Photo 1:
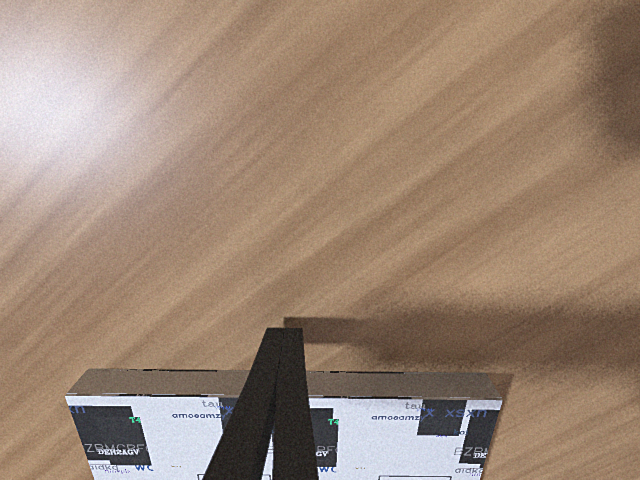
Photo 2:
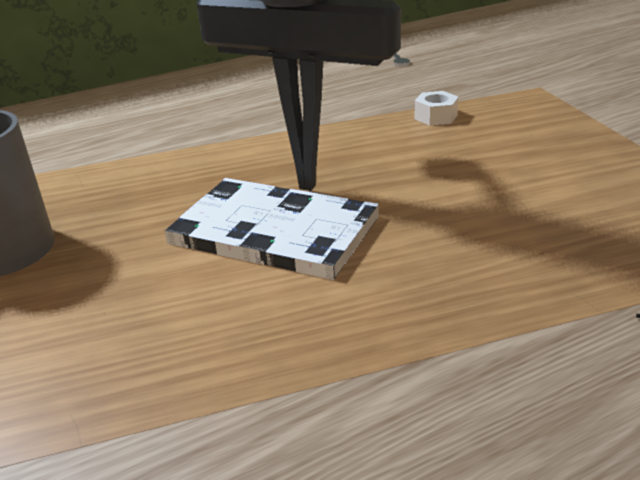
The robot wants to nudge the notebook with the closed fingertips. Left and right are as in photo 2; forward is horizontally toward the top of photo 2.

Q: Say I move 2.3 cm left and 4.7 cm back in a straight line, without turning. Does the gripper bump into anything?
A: Yes
